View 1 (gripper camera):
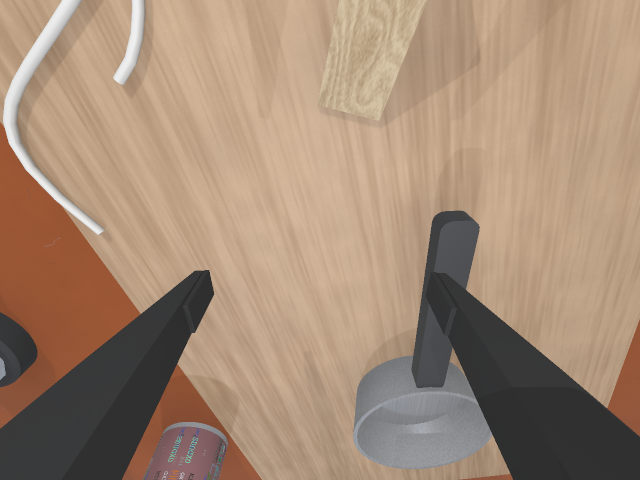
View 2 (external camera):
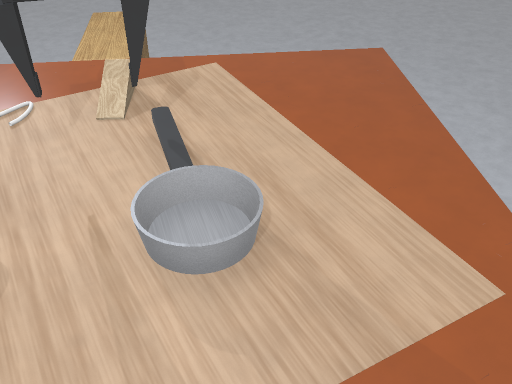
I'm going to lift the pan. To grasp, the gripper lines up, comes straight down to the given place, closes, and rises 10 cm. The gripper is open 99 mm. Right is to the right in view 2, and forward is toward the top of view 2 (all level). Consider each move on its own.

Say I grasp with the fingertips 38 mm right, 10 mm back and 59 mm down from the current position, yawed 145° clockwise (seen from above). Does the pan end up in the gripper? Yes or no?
No

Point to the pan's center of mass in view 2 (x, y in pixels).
[196, 213]

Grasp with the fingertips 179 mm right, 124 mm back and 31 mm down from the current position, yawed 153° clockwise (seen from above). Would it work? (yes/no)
no

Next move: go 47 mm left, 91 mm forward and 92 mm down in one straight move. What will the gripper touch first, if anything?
The wedge

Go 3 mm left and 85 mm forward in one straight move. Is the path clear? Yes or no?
Yes
